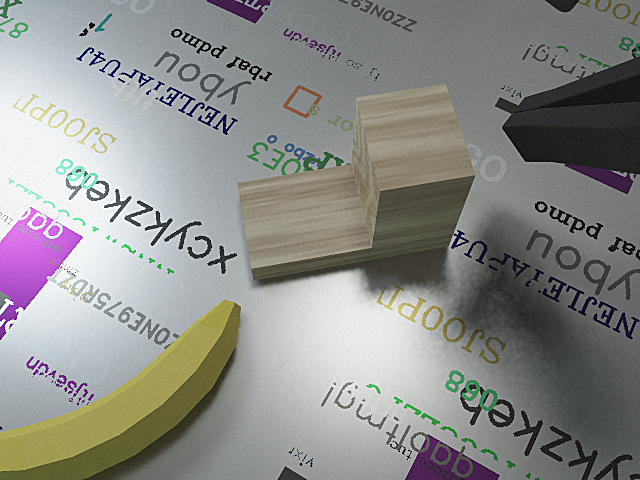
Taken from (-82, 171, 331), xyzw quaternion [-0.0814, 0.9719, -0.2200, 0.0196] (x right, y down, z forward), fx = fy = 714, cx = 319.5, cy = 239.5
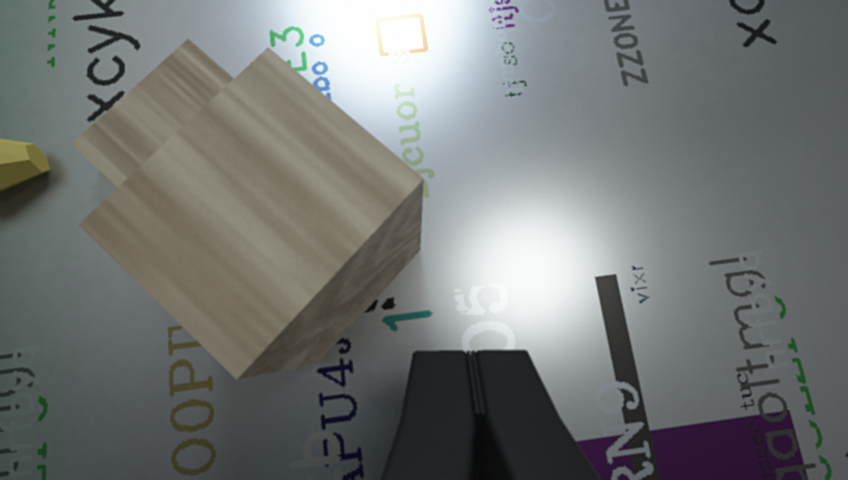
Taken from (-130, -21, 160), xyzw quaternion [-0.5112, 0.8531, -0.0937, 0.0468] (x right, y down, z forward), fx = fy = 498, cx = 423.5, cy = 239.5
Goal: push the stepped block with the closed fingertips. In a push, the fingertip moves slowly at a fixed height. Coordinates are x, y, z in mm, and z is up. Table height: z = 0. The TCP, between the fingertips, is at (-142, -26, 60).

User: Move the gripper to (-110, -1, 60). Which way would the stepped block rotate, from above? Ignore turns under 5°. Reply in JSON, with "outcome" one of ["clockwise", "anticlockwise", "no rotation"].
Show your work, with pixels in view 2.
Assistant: The push goes from (468, 393) to (277, 304).
In view 2, it goes mostly left.
The center of mass is at (272, 217). Projected to the push's height, it's at (230, 179).
The push's line passes below the center of mass.
Pushing left, below the center of mass, turns it clockwise.
Answer: {"outcome": "clockwise"}
